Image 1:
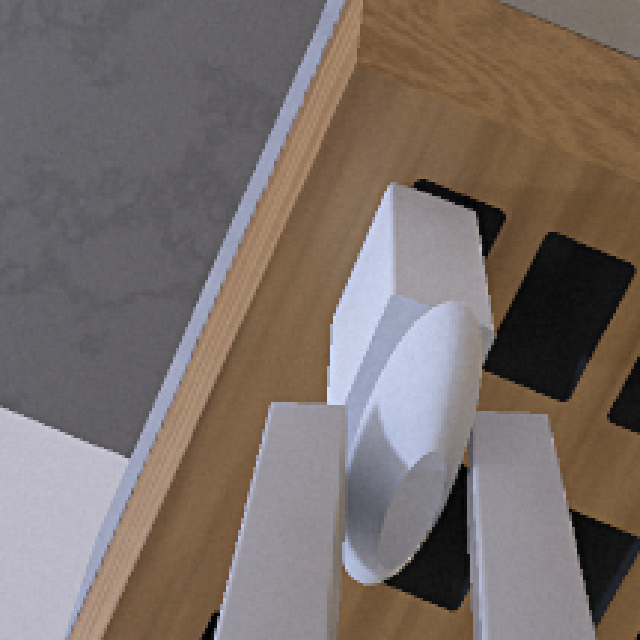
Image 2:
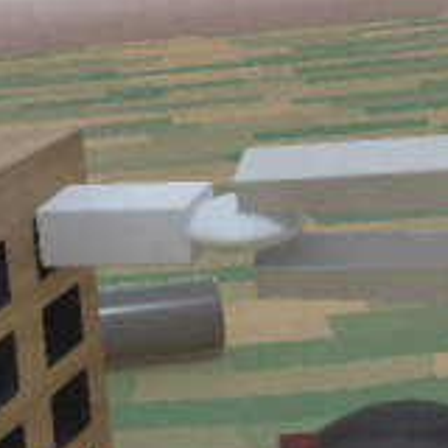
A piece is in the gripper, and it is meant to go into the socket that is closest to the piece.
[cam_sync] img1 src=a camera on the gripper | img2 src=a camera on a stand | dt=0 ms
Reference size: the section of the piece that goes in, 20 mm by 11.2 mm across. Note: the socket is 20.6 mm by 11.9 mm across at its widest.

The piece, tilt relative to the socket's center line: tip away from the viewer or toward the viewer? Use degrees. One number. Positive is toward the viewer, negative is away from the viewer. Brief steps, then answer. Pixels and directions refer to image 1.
If it were straight, the piece would be seen about 29° from end-on
It's seen about 26° from end-on
Its back end leans 29 - 26 = 3° toward the viewer, so its tip points away from the viewer
Answer: -3

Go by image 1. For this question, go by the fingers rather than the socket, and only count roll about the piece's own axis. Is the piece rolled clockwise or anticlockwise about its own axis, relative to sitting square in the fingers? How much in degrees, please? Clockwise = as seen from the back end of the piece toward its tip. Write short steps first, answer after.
Across its tip, its midline runs from (362, 249) to (445, 280)
Square in the fingers, that would run from (359, 264) to (448, 266)
So it's rolled about 21° clockwise
Answer: 21° clockwise

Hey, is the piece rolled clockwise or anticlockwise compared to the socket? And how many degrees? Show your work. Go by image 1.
Across its tip, its midline runs from (362, 249) to (445, 280)
Matched to the socket, that would run from (363, 248) to (444, 281)
So it's rolled about 2° anticlockwise
Answer: 2° anticlockwise

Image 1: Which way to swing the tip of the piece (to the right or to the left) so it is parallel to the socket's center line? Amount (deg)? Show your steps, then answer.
Tip at (404, 265)
30 mm back along its center line: (408, 403)
If it were straight, that would be at (401, 414)
The difference has a component of 7.0 px to the right
At about 10.05 px/mm, that's 7.0 / 10.05 = 0.7 mm
Its back end leans asin(0.7 / 30) = 1° that way, so its tip points to the left
Answer: 1° right

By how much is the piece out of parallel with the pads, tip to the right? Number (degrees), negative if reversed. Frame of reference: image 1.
-1
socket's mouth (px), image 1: (429, 265)
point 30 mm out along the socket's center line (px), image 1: (431, 414)
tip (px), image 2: (54, 225)
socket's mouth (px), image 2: (54, 239)
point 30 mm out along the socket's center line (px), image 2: (206, 237)
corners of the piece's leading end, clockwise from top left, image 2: (36, 210), (66, 186), (72, 239), (42, 266)
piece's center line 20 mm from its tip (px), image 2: (156, 223)
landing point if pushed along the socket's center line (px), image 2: (51, 225)
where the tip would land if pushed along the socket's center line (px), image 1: (404, 262)

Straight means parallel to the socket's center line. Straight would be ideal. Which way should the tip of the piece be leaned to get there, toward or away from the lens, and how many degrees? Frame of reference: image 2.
Away from the lens, 3°

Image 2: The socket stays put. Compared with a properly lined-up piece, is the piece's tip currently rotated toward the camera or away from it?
The tip is rotated 3° toward the camera.
